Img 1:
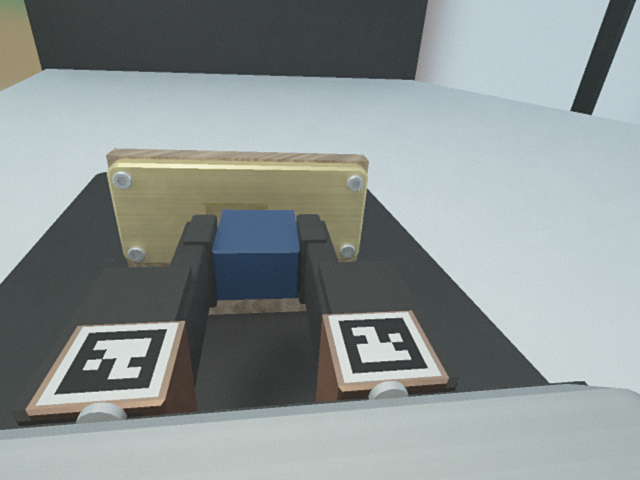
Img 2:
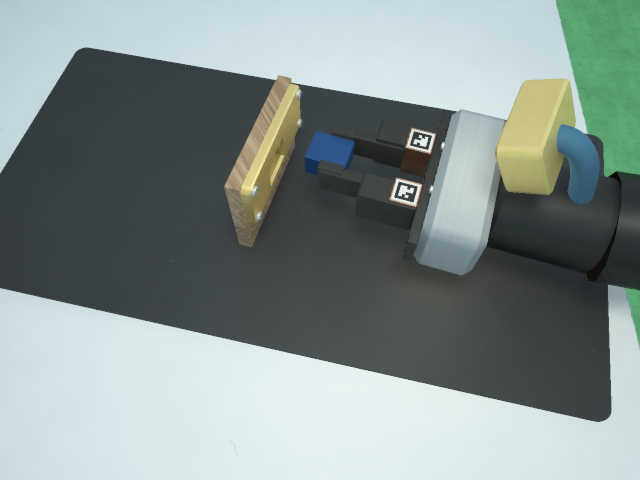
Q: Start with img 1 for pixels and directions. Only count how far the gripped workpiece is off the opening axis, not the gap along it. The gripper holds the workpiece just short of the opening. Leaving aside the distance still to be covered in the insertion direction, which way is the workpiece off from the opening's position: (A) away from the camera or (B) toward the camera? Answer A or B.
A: B
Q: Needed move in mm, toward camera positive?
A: -9.6 mm
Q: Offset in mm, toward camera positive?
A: 9.6 mm
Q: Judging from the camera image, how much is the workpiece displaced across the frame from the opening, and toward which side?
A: 7.6 mm toward the right
